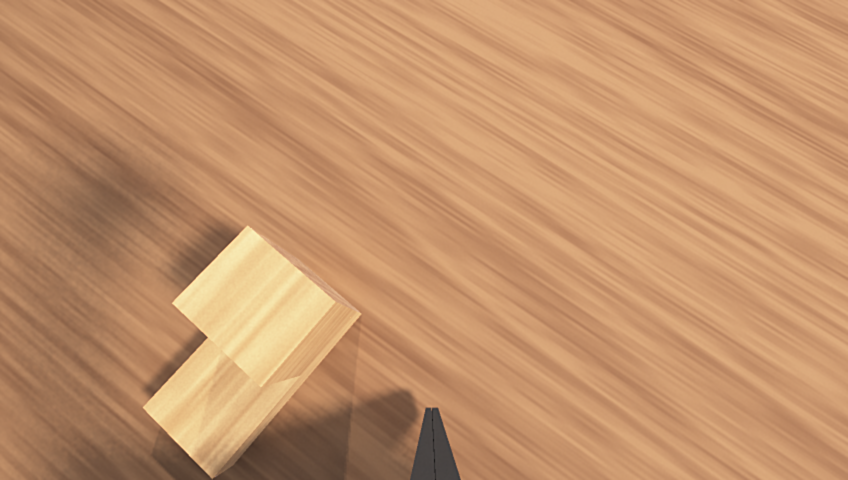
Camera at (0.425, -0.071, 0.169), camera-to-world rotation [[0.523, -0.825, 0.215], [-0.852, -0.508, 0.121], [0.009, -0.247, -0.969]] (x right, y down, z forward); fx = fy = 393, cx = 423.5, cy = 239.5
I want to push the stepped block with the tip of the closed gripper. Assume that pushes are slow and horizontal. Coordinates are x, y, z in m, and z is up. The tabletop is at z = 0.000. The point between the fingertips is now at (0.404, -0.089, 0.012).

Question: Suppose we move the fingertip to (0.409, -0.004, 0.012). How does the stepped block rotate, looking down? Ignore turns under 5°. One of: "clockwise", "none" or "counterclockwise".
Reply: counterclockwise

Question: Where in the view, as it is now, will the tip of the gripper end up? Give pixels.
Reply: (255, 284)

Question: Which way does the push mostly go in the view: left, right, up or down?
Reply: left

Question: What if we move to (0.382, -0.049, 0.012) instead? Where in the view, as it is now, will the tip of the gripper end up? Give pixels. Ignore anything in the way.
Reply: (308, 410)

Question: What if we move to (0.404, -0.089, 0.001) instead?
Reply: (430, 411)

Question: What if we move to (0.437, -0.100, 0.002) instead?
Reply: (496, 352)

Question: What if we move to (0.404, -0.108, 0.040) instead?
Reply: (488, 469)

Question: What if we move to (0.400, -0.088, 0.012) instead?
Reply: (423, 424)
